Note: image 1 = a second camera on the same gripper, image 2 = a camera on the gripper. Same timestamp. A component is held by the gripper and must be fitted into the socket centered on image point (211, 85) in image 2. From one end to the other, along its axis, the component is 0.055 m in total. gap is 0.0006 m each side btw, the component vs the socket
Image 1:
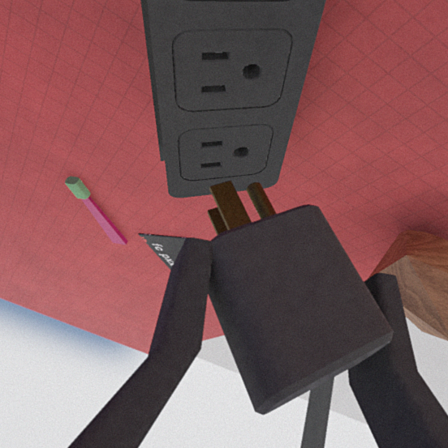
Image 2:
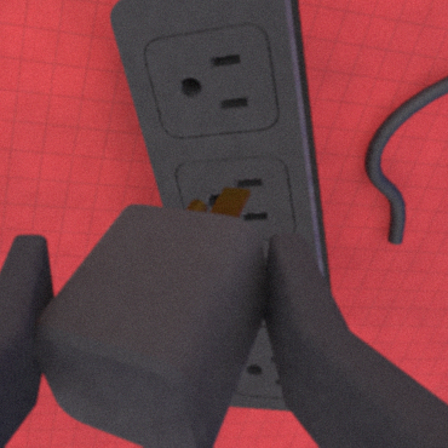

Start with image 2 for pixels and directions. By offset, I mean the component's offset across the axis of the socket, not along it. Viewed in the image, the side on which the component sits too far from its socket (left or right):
Right
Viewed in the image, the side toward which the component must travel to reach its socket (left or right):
Left
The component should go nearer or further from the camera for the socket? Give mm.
Nearer, 17.5 mm.
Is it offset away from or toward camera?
Away
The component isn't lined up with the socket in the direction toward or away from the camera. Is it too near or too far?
Too far
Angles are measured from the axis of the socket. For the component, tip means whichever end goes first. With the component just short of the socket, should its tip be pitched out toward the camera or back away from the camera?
Back away from the camera
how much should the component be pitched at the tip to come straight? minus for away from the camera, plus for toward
-5°
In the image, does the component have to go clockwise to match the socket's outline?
No.
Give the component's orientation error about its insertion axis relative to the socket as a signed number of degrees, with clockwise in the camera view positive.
2°
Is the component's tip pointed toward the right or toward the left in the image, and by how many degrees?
Toward the right, 12°
